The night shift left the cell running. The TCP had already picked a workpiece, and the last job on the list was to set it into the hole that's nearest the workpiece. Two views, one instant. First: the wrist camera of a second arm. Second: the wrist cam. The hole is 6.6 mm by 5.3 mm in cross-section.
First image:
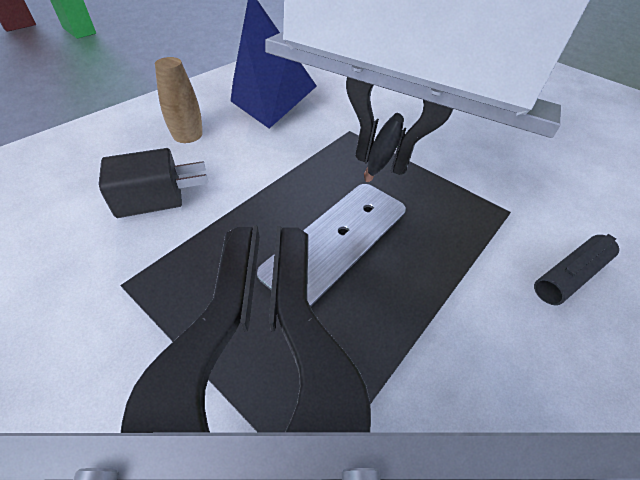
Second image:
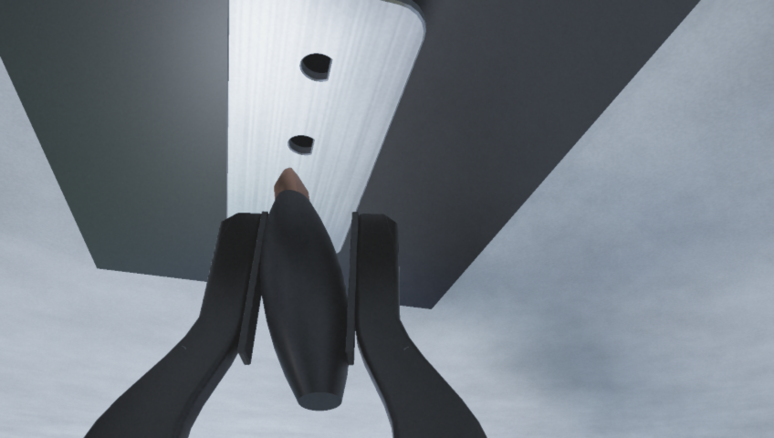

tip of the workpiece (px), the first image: (367, 180)
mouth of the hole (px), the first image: (368, 208)
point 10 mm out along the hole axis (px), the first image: (371, 195)
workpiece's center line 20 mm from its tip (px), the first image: (381, 151)
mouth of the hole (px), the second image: (318, 67)
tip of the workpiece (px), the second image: (290, 173)
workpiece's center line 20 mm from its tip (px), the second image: (303, 271)
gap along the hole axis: 22.4 mm
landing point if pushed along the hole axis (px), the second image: (304, 79)
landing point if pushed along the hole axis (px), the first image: (361, 209)

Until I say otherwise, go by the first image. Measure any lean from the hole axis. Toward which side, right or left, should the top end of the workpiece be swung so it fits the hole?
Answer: left

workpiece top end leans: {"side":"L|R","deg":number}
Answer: {"side":"R","deg":14}

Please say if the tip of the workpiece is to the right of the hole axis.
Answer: no

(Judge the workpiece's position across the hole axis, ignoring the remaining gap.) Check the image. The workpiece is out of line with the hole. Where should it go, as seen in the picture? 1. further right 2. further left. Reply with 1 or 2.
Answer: 1

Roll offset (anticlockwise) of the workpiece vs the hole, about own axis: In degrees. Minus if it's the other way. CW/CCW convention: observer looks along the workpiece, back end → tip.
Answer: 34

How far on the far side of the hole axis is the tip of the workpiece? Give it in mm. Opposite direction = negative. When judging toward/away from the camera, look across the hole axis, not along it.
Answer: -2.1

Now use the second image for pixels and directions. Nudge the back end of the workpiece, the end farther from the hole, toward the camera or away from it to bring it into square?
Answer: Away from it

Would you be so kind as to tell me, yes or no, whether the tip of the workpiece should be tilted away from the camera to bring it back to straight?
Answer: No
